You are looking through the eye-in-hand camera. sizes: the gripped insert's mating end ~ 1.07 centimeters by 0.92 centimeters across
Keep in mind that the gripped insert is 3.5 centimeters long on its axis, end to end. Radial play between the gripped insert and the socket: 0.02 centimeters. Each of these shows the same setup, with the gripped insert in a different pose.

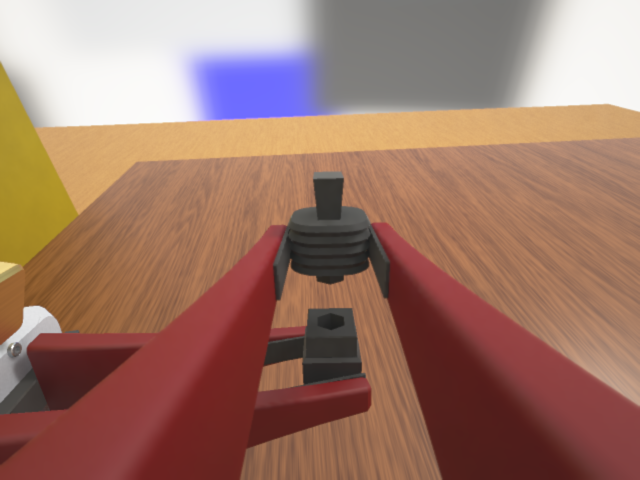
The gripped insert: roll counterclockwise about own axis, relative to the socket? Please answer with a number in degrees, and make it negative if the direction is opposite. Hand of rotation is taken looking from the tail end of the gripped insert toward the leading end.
0
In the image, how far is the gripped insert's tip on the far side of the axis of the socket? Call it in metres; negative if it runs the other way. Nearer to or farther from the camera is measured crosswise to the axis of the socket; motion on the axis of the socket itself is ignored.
0.0000
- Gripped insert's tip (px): (329, 278)
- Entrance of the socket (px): (330, 321)
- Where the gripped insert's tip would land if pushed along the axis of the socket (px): (330, 321)
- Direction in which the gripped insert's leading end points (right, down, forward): [0.03, 0.95, 0.32]

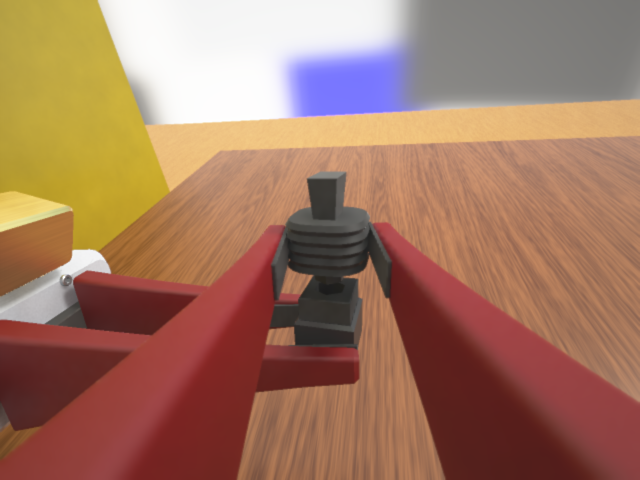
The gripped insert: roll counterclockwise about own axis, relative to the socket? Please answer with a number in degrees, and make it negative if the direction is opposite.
0
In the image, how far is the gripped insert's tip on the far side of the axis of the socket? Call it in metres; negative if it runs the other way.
0.0001
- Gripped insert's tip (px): (329, 278)
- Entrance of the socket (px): (329, 287)
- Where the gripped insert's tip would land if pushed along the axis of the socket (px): (330, 287)
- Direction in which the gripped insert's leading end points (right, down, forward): [0.03, 0.95, 0.32]

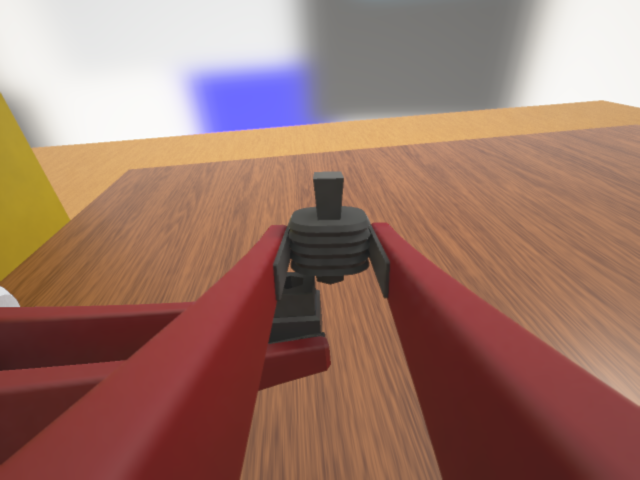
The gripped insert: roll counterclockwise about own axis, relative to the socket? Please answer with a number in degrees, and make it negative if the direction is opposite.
0
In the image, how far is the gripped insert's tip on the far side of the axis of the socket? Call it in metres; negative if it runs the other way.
-0.0020
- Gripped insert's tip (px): (329, 278)
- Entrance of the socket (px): (289, 282)
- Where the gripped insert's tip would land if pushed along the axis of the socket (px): (330, 280)
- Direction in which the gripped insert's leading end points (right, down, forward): [0.03, 0.95, 0.32]

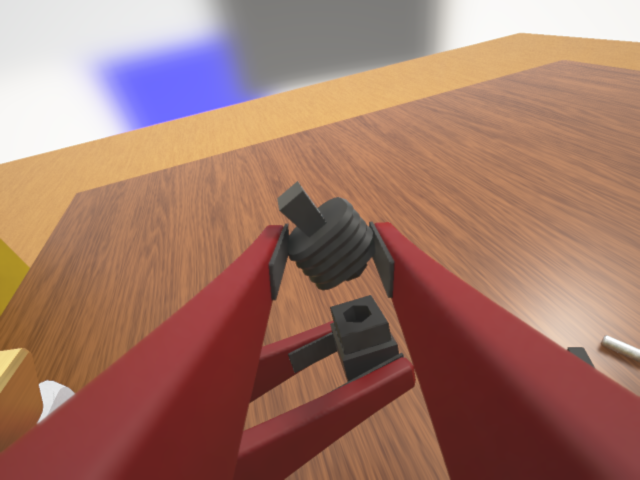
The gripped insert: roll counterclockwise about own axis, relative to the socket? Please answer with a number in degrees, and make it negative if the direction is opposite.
0
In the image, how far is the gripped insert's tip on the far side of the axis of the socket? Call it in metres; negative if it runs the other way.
0.0002
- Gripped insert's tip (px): (355, 270)
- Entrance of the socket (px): (357, 313)
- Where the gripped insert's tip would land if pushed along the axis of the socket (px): (363, 312)
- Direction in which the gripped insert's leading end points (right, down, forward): [0.62, 0.70, 0.36]

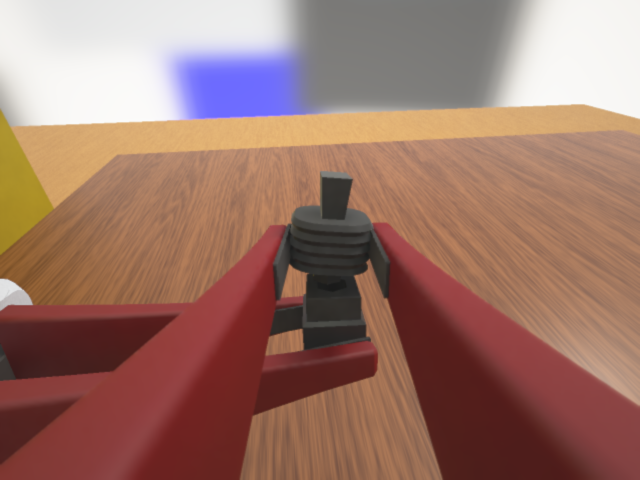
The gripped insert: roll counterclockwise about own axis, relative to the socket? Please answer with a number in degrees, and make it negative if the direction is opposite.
0
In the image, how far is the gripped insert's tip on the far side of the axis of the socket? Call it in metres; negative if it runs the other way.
0.0024
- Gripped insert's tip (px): (326, 277)
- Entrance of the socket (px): (331, 284)
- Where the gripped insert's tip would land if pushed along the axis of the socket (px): (326, 281)
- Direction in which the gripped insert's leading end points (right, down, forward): [-0.07, 0.95, 0.31]

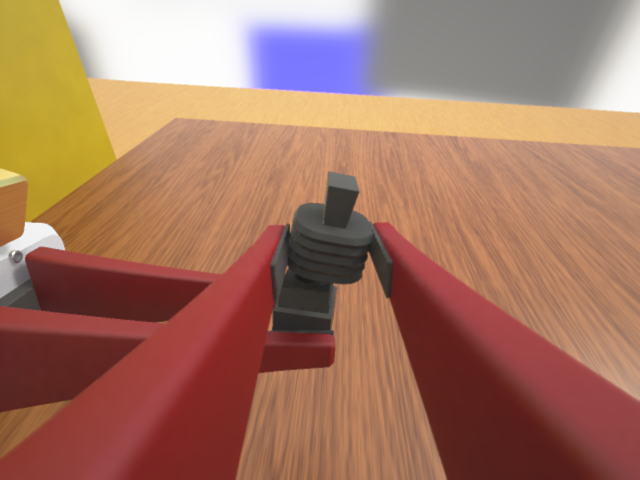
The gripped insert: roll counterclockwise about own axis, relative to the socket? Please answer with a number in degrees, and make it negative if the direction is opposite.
7
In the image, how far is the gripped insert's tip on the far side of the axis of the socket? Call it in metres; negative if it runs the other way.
-0.0026
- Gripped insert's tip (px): (320, 277)
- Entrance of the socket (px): (308, 275)
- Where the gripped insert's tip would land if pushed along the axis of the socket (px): (320, 280)
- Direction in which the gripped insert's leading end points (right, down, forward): [-0.19, 0.88, 0.44]

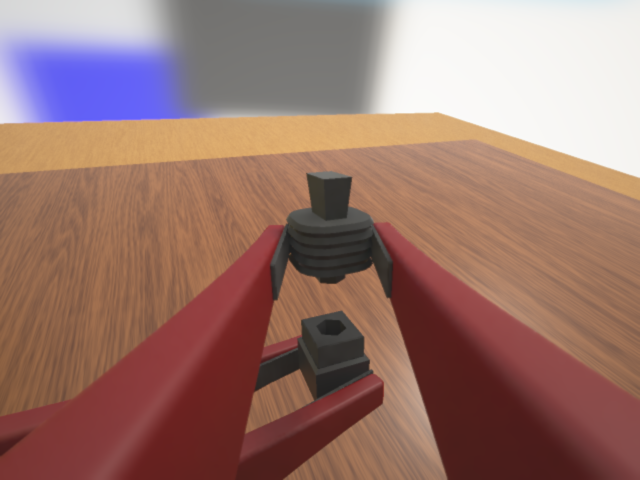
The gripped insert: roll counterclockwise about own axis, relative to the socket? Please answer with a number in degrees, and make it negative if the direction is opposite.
0
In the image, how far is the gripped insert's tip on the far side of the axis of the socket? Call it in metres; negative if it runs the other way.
0.0002
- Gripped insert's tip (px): (329, 278)
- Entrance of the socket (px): (331, 327)
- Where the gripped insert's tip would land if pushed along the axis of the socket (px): (330, 326)
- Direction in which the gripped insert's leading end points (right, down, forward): [0.03, 0.95, 0.32]
